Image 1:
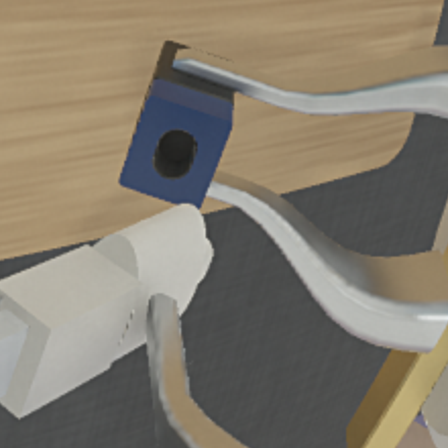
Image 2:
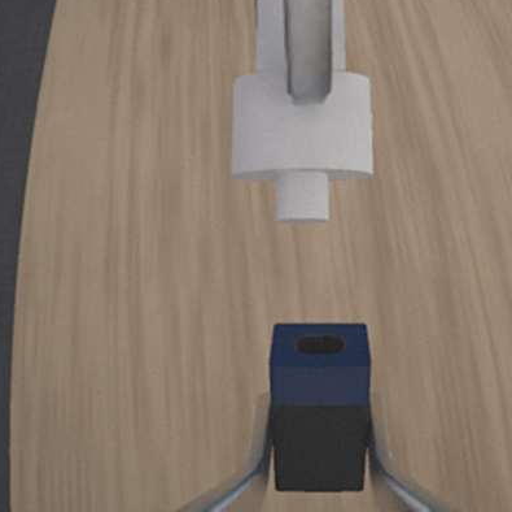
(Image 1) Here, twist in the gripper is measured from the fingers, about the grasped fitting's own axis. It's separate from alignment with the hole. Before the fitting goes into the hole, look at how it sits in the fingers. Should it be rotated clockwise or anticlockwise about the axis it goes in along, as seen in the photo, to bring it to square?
It should be rotated anticlockwise.
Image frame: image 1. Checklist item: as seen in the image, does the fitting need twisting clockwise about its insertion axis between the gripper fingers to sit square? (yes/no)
No
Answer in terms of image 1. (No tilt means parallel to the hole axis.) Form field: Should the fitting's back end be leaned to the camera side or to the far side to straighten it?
The back end should be leaned 6° to the far side.
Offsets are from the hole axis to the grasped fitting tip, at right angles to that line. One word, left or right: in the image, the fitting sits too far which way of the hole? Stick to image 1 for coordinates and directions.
right
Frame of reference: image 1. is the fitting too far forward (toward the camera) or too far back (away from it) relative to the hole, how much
too far back, 3 mm
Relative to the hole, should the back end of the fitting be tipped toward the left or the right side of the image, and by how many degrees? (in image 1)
Toward the right side, 29 degrees
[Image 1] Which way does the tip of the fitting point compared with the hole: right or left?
Right
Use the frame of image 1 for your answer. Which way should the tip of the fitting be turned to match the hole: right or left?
Left
